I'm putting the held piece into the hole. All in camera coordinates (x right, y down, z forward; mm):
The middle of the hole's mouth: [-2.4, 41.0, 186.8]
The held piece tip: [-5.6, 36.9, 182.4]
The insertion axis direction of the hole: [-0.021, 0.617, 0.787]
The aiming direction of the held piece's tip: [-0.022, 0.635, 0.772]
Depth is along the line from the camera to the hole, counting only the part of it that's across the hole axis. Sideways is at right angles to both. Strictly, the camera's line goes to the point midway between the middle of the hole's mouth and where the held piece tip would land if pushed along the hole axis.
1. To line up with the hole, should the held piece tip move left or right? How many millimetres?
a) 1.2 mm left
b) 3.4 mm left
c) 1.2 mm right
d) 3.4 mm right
d
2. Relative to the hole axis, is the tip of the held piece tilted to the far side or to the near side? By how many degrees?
1 deg to the near side
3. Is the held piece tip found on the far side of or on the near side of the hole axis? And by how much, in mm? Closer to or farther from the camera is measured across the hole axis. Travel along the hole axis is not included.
0.5 mm to the far side
